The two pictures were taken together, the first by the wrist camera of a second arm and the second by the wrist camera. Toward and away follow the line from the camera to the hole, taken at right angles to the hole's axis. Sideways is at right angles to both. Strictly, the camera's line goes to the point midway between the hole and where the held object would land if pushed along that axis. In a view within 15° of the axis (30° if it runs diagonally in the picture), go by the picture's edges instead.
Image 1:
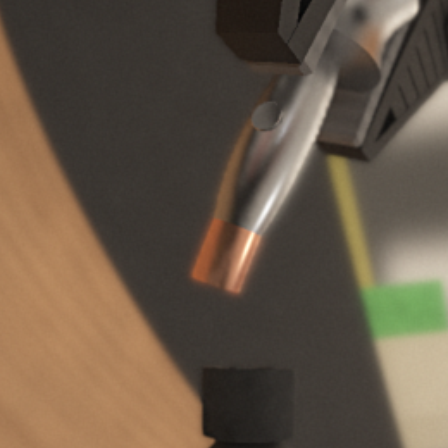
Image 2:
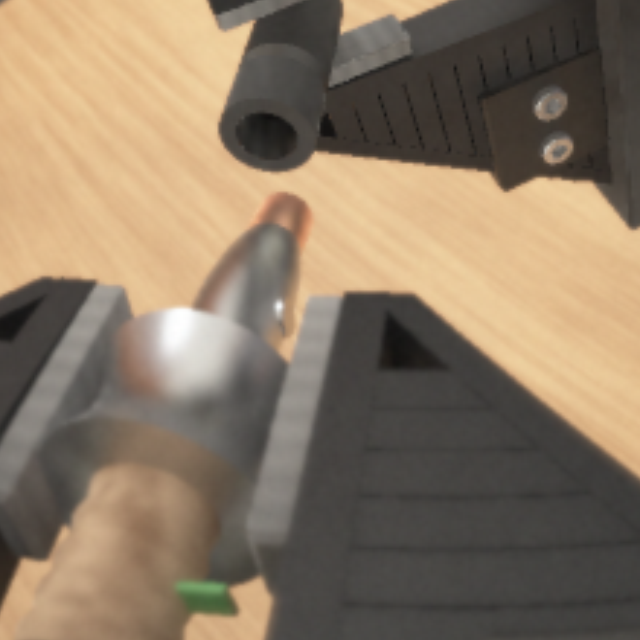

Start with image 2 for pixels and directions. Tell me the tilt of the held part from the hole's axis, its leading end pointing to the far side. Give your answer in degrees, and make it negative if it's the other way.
18.9
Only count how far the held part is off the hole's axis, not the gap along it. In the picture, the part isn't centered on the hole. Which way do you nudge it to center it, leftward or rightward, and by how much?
Leftward, 3.4 mm
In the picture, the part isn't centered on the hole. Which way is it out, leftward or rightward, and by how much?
Rightward, 3.4 mm
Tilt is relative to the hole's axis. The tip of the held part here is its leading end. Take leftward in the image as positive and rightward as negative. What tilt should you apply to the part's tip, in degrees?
7.1°
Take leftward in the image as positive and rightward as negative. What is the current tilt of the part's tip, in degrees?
-7.1°
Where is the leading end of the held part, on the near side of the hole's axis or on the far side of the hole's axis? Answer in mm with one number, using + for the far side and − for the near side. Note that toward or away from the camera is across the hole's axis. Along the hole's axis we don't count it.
1.6
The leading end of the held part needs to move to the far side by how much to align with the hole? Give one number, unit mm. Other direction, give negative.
-1.6
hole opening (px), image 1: (249, 367)
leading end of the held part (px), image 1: (214, 285)
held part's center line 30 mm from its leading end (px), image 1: (337, 22)
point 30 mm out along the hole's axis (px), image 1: (273, 88)
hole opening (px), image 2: (266, 136)
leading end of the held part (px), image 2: (286, 216)
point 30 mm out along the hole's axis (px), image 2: (196, 422)
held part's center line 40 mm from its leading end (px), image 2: (126, 578)
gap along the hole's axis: 7.7 mm
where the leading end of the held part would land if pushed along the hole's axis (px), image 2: (298, 157)
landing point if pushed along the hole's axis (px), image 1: (211, 366)
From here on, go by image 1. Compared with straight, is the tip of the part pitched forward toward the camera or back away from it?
The tip is pitched back away from the camera.
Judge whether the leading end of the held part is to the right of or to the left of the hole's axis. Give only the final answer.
left
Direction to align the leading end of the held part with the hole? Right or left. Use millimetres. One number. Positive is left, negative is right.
-3.7
